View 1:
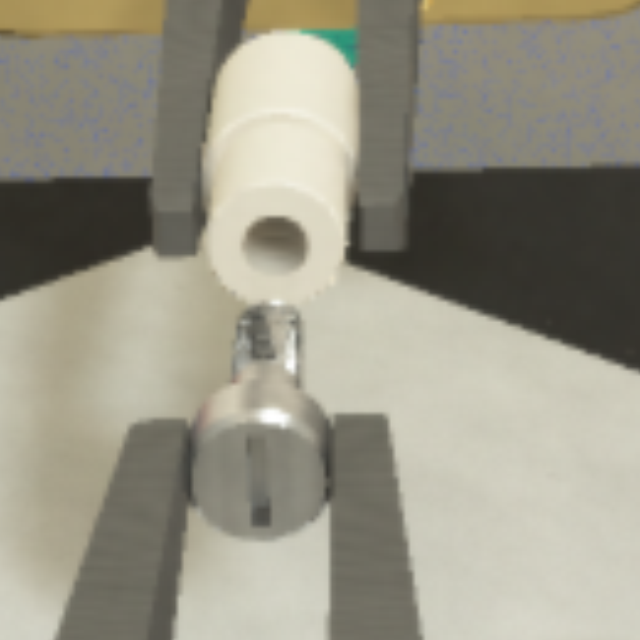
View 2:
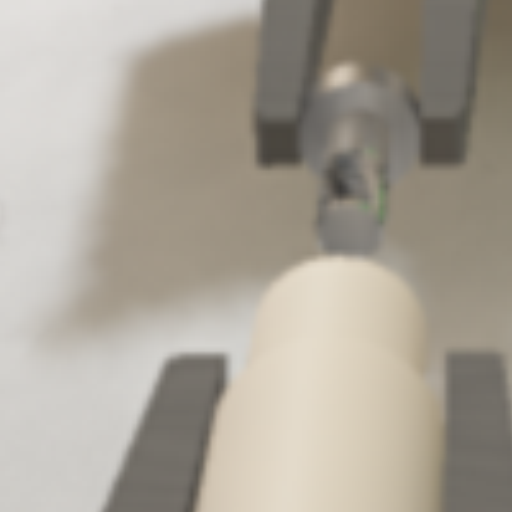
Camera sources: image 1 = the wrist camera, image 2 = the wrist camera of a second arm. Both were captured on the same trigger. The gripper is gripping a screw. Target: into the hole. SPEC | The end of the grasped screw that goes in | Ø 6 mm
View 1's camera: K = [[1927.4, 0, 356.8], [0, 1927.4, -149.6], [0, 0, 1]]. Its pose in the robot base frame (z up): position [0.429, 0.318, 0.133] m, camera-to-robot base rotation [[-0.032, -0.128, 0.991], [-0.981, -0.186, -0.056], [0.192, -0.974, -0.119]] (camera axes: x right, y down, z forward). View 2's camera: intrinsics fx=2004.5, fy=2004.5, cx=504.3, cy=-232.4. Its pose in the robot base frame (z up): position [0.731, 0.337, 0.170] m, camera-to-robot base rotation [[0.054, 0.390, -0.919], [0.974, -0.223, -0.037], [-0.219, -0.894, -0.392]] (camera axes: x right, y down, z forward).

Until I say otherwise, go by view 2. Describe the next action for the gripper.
It's lined up and straight, so guide it straight in.
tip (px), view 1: (270, 328)
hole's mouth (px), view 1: (275, 246)
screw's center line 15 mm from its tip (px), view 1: (263, 422)
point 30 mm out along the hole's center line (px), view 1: (262, 419)
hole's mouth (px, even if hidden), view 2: (340, 332)
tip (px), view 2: (349, 232)
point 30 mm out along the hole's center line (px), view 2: (358, 157)
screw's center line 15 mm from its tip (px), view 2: (357, 153)
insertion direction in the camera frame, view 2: [0.02, 0.26, -0.96]
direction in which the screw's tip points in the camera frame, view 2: [0.02, 0.26, -0.96]
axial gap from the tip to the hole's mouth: 15.6 mm
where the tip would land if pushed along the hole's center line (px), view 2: (339, 331)
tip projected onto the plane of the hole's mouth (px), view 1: (276, 245)
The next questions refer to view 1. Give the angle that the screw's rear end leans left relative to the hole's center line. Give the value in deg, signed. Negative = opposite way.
0
